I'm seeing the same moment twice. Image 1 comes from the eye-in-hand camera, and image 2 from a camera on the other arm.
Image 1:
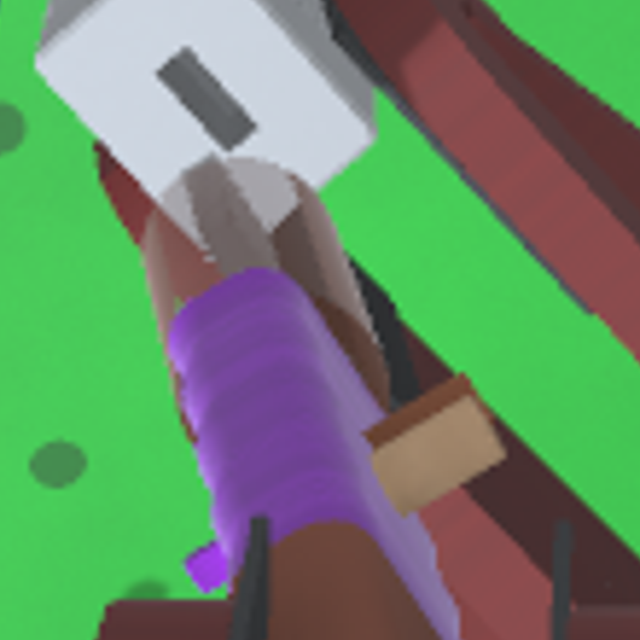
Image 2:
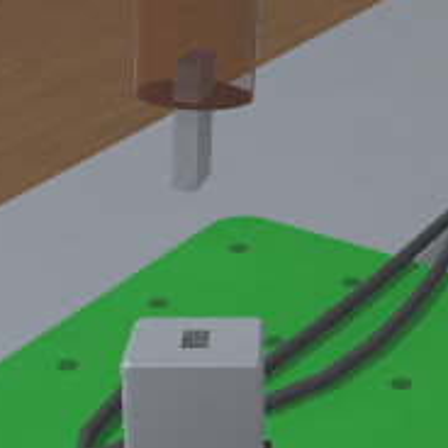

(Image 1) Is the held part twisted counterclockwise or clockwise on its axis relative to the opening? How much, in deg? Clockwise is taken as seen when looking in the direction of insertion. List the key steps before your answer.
Across its tip, its midline runs from (209, 213) to (242, 193)
Matched to the opening, that would run from (211, 216) to (240, 191)
So it's rolled about 10° clockwise
So: Clockwise, 10 deg
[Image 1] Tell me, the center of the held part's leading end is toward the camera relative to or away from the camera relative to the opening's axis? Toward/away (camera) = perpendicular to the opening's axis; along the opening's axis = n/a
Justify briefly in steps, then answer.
Image 1: tip at (226, 203), opening at (207, 100)
Image 2: tip at (191, 182), opening at (195, 339)
Let g be the gap along the axis, d the offset away from image 1's camera, and s the offset to the right in image 1
s ≈ 1.4 mm
In image 1 it looks 5.3 mm out along the axis: 0.28 g + 0.96 d - 0.01 s = 5.3
In image 2 it looks 13.5 mm out along the axis: 0.97 g - 0.17 d - 0.19 s = 13.5
Solving: g = 14.4 mm, d = 1.3 mm
So: Away
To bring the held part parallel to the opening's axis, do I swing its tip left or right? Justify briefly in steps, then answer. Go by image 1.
Tip at (226, 203)
30 mm back along its center line: (295, 433)
If it were straight, that would be at (215, 404)
The difference has a component of 82.7 px right
At about 21.63 px/mm, that's 82.7 / 21.63 = 3.8 mm
Its back end leans asin(3.8 / 30) = 7° that way, so its tip points left
So: Right
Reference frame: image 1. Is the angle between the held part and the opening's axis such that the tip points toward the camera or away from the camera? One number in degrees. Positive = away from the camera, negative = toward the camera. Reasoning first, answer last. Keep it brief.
Tip at (226, 203)
30 mm back along its center line: (295, 433)
If it were straight, that would be at (215, 404)
The difference has a component of 25.1 px away from the camera
At about 20.3 px/mm, that's 25.1 / 20.3 = 1.2 mm
Its back end leans asin(1.2 / 30) = 2° that way, so its tip points toward the camera
So: -2
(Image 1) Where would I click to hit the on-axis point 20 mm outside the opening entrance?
(198, 209)
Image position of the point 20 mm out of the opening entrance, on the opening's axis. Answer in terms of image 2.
(190, 113)
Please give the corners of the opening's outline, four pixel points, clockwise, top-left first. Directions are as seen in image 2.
(184, 330), (210, 330), (207, 348), (180, 348)
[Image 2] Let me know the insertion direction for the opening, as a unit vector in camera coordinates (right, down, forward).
[0.00, 0.91, 0.41]
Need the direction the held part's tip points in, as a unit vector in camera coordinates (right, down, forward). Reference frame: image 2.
[-0.06, 0.85, 0.52]
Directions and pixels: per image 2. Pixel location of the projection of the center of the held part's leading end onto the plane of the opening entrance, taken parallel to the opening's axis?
(195, 344)
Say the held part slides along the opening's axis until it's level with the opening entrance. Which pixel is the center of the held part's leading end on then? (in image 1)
(230, 125)
